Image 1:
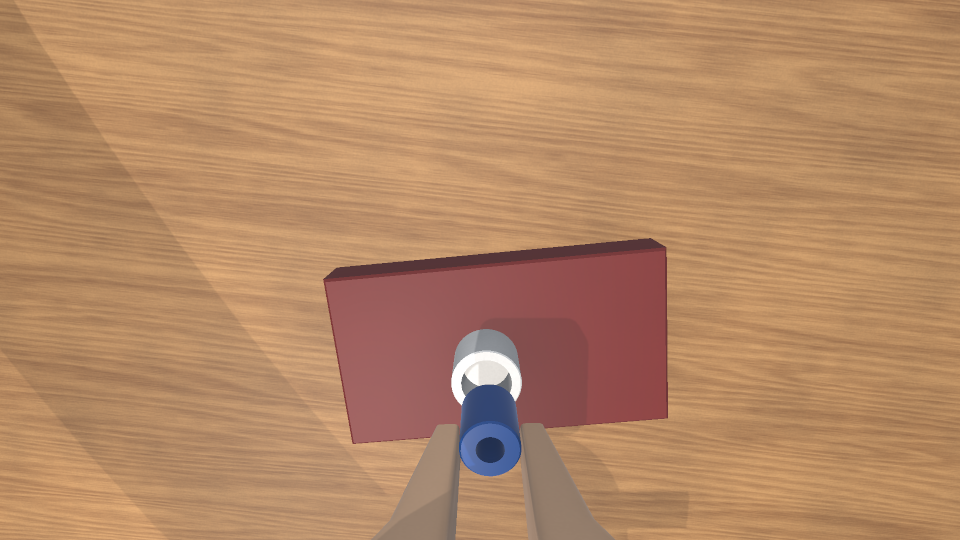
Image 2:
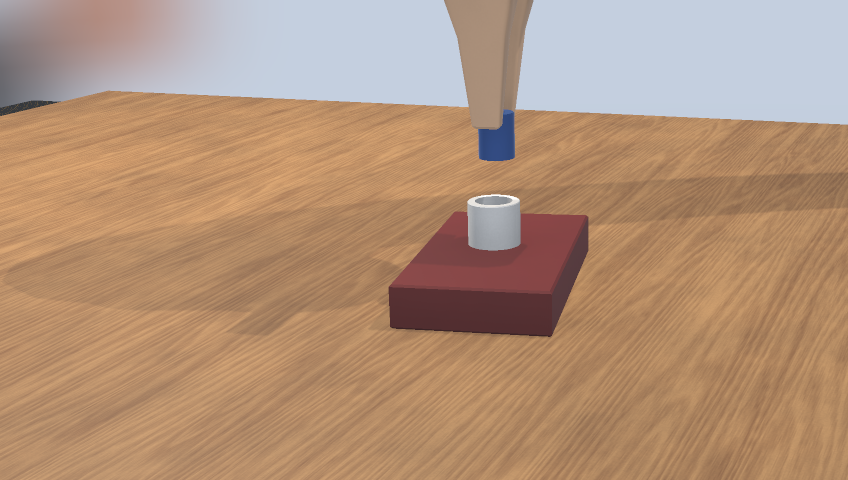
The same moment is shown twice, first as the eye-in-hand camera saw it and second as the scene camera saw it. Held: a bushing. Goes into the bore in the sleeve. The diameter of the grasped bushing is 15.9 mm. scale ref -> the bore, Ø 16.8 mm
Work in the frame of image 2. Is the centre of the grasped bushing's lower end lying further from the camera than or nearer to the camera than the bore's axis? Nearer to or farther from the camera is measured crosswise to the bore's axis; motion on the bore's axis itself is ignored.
nearer
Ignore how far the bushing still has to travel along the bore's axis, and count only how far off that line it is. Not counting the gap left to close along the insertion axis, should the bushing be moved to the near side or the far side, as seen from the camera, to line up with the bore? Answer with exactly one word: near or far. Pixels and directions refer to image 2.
far
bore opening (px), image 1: [486, 383]
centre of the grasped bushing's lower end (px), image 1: [488, 409]
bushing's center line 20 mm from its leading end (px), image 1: [490, 449]
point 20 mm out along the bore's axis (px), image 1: [487, 415]
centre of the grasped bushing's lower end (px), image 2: [496, 157]
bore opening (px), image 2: [493, 200]
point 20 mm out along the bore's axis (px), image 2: [492, 156]
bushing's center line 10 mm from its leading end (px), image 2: [496, 134]
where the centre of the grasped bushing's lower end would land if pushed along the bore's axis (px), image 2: [497, 201]
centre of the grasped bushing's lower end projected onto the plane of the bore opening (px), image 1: [488, 378]
